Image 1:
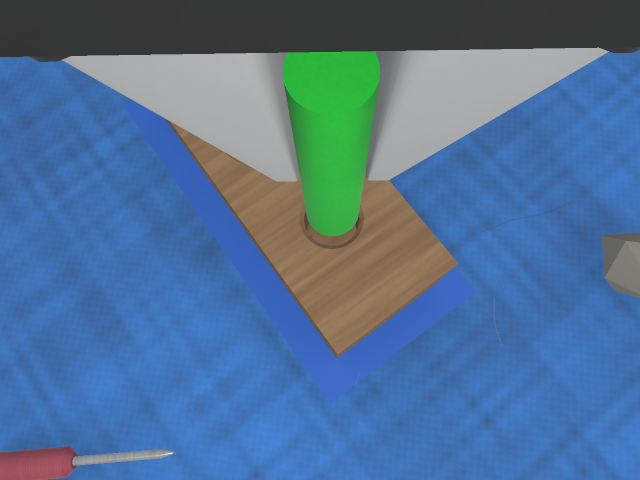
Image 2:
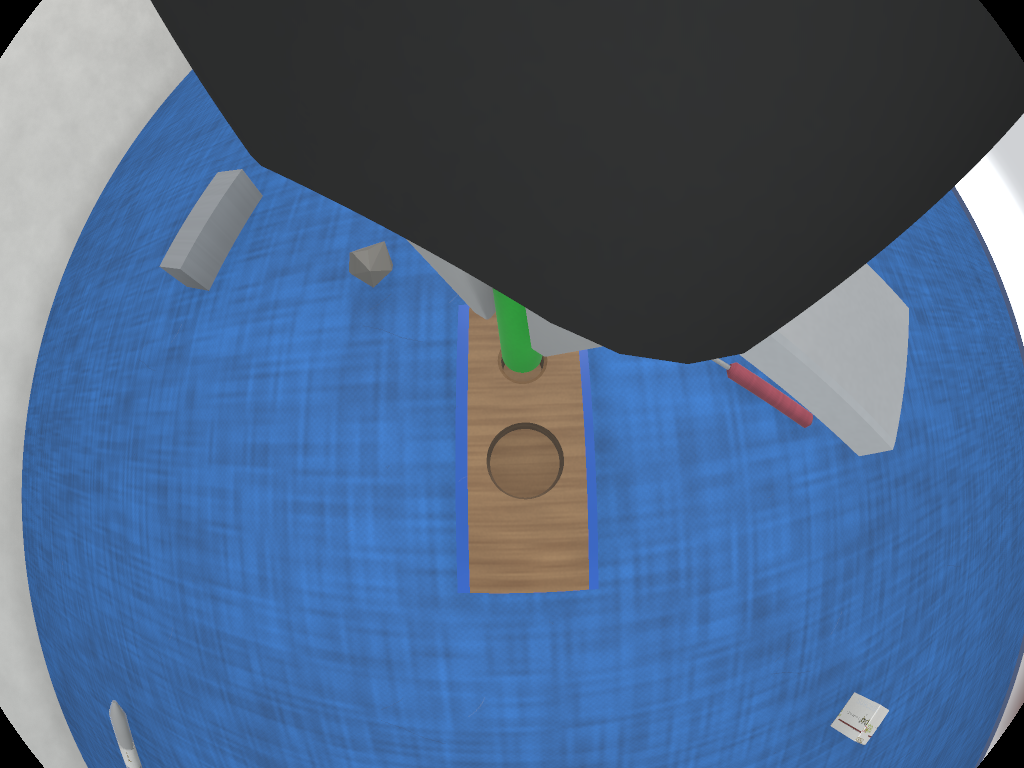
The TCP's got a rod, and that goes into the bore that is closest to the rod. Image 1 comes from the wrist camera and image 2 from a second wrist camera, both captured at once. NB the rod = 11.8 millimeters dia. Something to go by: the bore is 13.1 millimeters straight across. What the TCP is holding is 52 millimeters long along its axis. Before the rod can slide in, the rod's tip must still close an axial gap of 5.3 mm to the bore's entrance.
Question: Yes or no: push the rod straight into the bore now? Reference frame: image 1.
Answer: Yes. It's lined up and straight, so push it straight in.
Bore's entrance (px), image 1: [331, 217]
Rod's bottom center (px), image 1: [332, 210]
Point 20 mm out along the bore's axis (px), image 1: [331, 185]
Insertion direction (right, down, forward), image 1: [0.03, 0.27, 0.96]
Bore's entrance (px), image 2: [522, 360]
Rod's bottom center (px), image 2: [522, 353]
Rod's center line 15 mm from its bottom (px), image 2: [522, 333]
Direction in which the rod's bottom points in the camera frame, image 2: [0.03, 0.27, 0.96]
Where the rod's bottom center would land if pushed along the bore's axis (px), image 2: [522, 359]
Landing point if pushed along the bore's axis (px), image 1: [332, 218]
